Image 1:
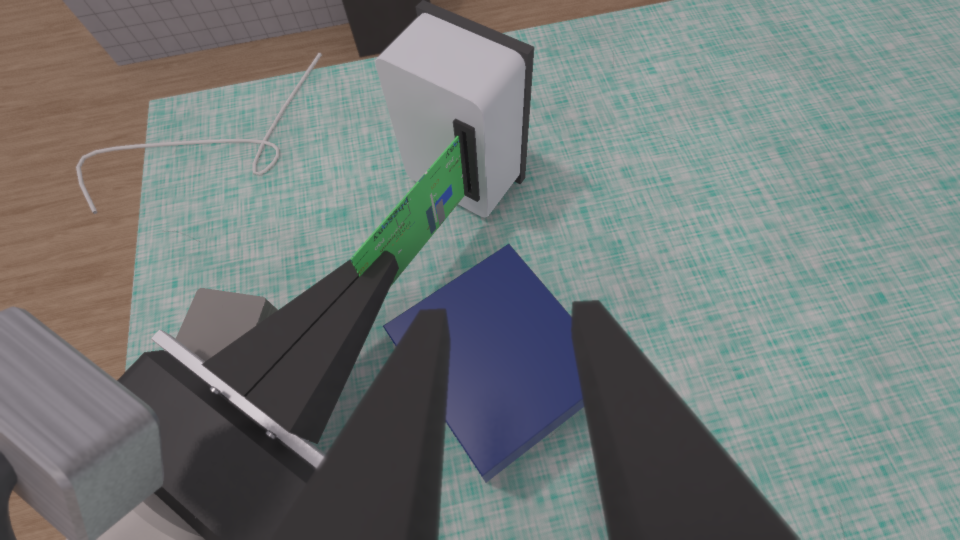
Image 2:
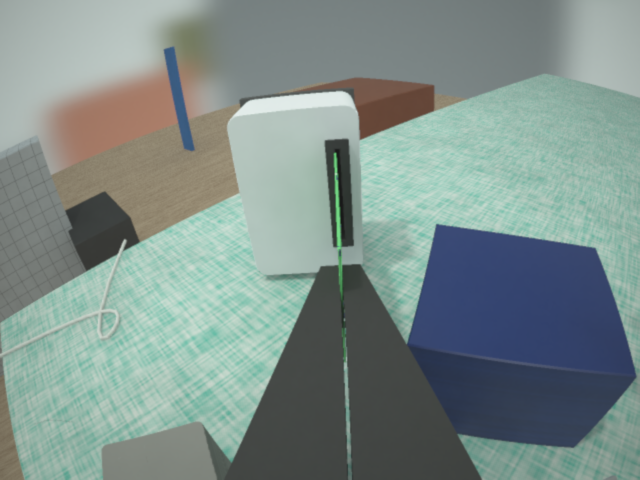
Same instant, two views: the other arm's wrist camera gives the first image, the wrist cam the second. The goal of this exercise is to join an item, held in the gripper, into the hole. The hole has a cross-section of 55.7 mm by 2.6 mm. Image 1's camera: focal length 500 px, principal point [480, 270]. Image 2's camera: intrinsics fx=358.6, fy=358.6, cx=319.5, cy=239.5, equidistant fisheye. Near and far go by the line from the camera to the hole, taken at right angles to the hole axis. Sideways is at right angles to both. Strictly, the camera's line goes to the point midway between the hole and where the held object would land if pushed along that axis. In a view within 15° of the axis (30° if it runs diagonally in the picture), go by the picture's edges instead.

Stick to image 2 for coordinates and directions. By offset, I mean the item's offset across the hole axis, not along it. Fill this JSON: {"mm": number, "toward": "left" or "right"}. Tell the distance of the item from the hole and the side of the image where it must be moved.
{"mm": 1, "toward": "right"}
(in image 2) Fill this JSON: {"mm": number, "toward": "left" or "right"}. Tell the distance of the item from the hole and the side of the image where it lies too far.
{"mm": 1, "toward": "left"}
